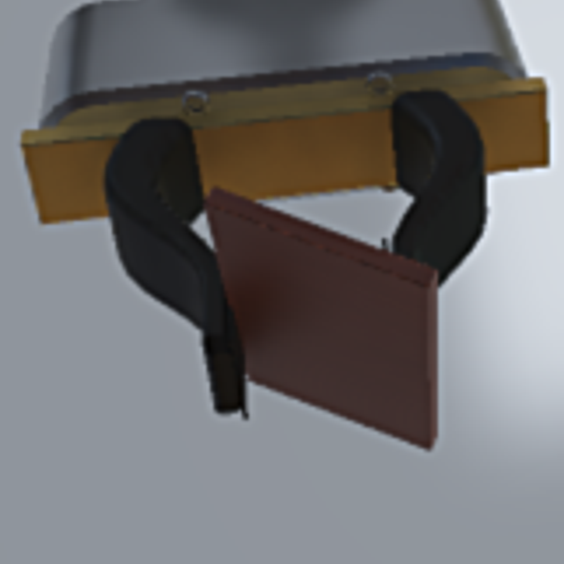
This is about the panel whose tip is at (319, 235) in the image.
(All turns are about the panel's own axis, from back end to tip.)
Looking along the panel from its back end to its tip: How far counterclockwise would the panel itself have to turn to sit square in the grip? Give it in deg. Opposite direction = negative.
-32
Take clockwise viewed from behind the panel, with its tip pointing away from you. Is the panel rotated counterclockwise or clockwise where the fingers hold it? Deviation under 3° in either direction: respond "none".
Counterclockwise
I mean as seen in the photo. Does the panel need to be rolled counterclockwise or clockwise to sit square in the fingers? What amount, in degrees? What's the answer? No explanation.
Counterclockwise, 32°
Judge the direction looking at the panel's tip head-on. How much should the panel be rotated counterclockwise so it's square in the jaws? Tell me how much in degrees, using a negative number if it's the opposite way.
32
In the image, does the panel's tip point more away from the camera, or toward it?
Toward
